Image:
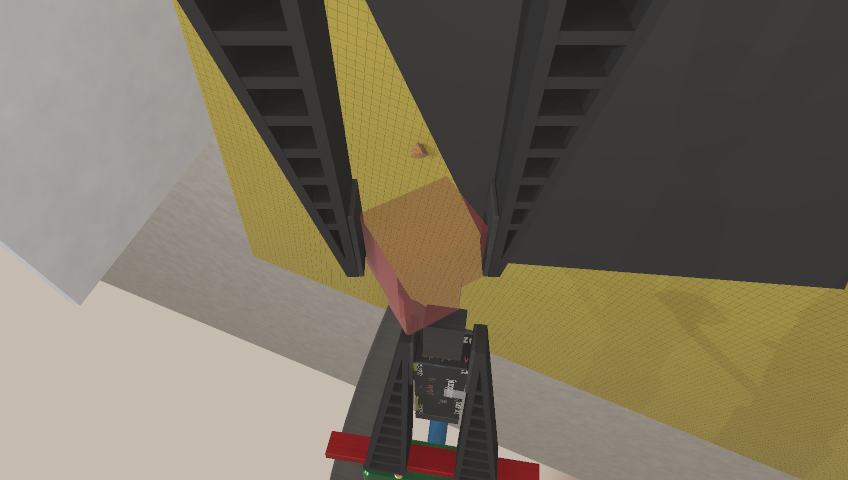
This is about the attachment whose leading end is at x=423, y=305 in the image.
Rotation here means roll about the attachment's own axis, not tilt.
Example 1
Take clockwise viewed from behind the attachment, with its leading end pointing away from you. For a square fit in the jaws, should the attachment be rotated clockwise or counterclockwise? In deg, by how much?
30° clockwise
